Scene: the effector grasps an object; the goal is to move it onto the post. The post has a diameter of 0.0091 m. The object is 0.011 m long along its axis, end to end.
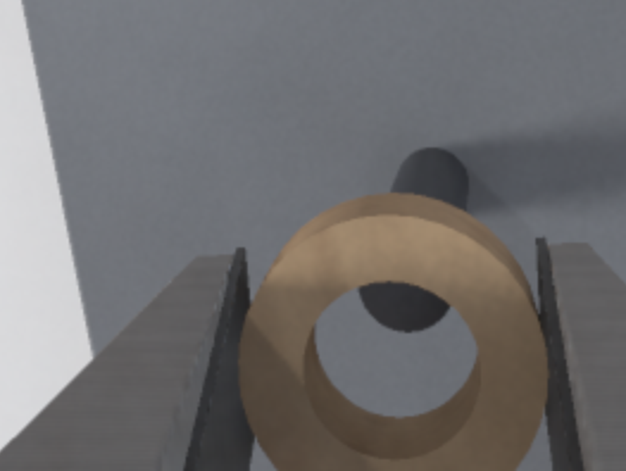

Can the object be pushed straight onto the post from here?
Yes. It's lined up and straight, so slide it straight on.
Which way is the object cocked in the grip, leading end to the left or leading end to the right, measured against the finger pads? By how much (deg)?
0°
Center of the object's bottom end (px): [396, 334]
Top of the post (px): [406, 283]
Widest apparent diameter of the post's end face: 99 px
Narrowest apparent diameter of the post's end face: 95 px
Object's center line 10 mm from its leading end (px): [392, 365]
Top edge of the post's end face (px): [406, 235]
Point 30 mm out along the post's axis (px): [381, 380]
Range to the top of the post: 15.6 cm
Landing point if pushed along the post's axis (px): [405, 299]
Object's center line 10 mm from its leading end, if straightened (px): [387, 369]
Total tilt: 3°
